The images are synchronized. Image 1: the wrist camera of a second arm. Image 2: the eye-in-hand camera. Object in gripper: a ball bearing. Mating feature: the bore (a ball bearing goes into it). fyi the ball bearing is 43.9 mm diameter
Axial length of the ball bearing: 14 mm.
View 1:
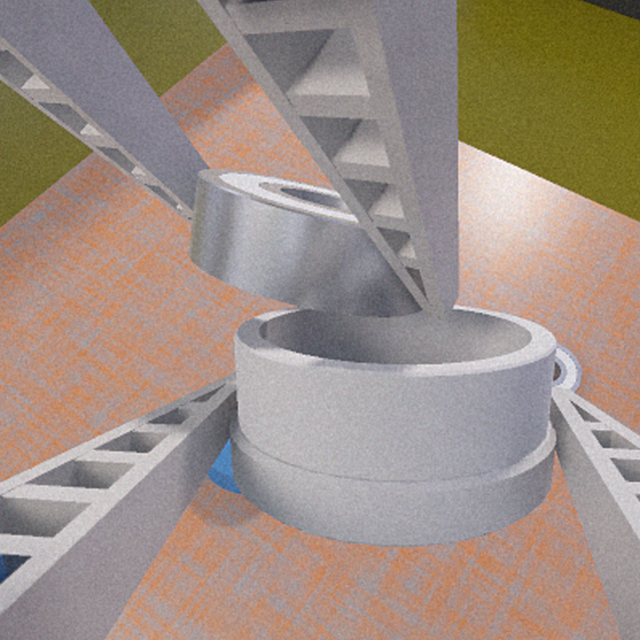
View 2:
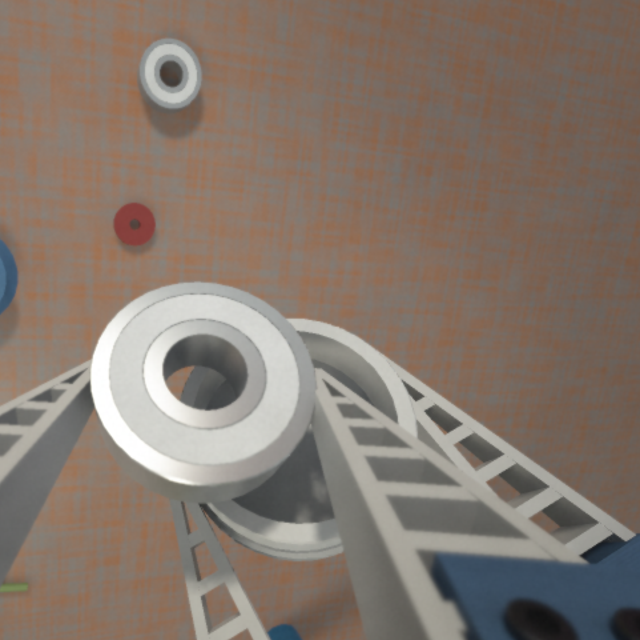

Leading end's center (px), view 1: x=311, y=273
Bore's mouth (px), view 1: x=394, y=327
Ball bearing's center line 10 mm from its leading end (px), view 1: x=322, y=219
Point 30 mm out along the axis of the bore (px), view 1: x=399, y=134
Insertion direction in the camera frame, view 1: [-0.02, 0.96, 0.27]
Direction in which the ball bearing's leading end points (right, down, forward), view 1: [-0.24, 0.90, 0.35]
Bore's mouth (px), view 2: x=291, y=417
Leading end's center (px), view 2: x=198, y=399
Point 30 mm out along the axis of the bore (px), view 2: x=297, y=355
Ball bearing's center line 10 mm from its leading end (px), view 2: x=203, y=378
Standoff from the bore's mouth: 7.1 mm
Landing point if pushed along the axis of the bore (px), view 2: x=202, y=411
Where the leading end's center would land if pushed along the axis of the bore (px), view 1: x=312, y=311

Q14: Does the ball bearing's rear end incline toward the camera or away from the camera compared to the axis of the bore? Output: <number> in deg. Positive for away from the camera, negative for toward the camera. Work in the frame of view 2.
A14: 1

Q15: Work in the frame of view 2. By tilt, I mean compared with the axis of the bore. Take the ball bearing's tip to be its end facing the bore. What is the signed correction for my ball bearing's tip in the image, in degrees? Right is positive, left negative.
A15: 14°

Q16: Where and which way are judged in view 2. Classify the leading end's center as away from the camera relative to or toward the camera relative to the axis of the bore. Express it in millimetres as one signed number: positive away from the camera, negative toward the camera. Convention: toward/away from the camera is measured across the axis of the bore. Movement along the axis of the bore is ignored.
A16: 4.2

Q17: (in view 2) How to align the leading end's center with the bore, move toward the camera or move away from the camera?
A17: Toward

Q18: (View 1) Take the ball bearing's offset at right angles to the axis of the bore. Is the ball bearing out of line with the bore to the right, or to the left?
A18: left
